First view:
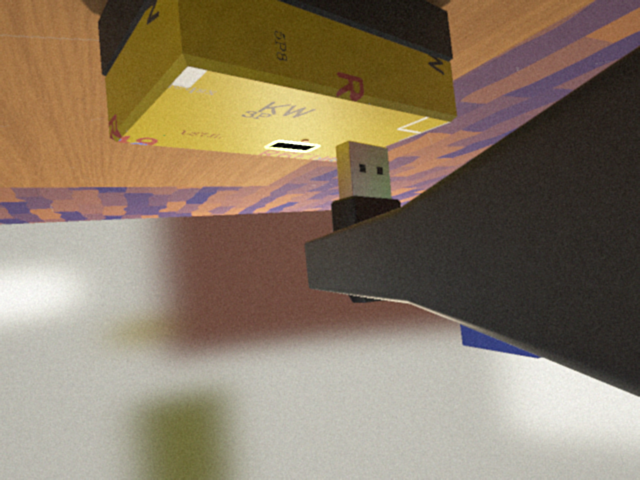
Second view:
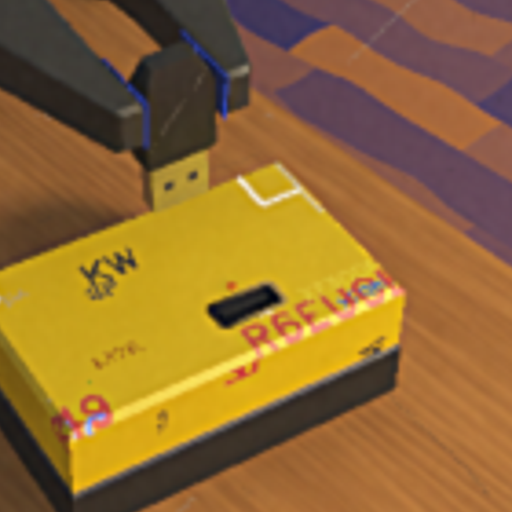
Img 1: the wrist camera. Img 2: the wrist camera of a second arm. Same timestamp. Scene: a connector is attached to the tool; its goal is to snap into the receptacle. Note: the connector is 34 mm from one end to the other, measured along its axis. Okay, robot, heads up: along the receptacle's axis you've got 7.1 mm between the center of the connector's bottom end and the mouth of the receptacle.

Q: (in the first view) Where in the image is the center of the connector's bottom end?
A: [362, 146]
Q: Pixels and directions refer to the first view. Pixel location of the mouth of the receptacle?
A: [292, 146]
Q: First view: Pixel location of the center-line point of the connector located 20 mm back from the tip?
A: [369, 236]
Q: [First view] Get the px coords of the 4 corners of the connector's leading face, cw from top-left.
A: [334, 145], [348, 139], [388, 147], [373, 152]
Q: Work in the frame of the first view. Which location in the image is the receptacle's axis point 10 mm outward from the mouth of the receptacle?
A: [296, 183]
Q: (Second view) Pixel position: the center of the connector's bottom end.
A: [176, 196]
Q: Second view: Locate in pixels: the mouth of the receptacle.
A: [246, 304]
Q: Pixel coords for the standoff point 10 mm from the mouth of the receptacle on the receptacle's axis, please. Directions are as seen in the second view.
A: [248, 265]
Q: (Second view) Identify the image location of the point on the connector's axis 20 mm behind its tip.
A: [171, 115]
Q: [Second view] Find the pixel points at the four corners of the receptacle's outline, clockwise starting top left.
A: [209, 308], [268, 283], [283, 300], [224, 326]
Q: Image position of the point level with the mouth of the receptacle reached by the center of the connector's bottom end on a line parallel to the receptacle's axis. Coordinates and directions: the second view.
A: [176, 223]
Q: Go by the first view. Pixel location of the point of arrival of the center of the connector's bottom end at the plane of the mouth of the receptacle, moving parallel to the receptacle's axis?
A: [358, 114]
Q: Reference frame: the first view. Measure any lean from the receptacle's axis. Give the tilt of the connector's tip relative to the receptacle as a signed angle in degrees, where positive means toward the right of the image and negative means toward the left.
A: +1.9°
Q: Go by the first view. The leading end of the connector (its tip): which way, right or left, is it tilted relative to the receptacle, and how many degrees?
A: Right, 1.9°
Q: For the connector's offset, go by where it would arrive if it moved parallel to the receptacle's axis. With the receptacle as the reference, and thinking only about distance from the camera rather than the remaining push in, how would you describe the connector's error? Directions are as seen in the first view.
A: Closer to the camera than the target
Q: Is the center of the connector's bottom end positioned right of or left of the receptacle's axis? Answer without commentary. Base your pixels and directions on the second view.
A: Left
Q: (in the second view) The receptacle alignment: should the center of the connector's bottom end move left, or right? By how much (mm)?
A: 13.6 mm right
